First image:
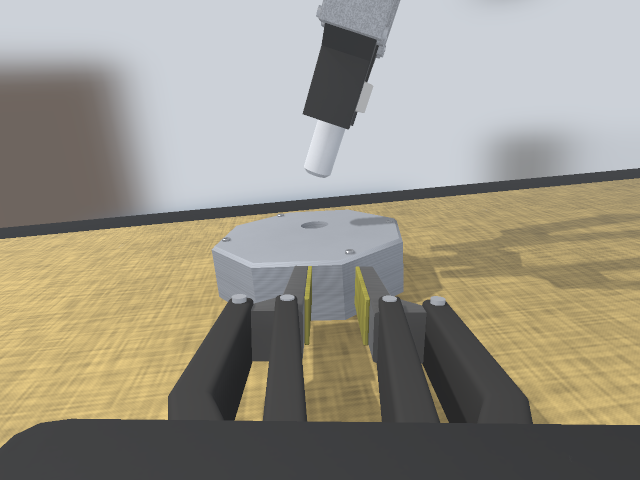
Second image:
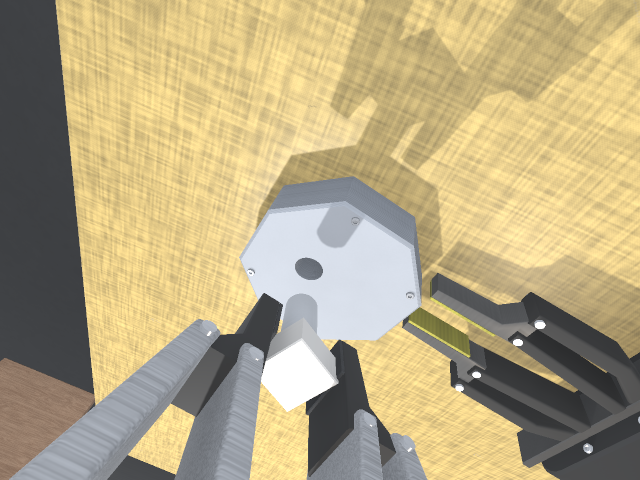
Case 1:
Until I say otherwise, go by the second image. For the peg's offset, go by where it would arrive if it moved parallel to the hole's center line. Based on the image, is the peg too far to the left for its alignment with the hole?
No
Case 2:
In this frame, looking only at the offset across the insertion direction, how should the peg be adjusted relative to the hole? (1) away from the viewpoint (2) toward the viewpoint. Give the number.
1
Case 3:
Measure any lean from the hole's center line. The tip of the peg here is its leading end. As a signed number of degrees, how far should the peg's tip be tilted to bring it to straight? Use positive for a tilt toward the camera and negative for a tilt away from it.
+21°
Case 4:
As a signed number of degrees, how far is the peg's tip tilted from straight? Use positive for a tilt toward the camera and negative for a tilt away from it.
-21°
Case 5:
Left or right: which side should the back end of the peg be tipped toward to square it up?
Left
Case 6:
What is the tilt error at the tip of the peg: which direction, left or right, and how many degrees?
Left, 6°
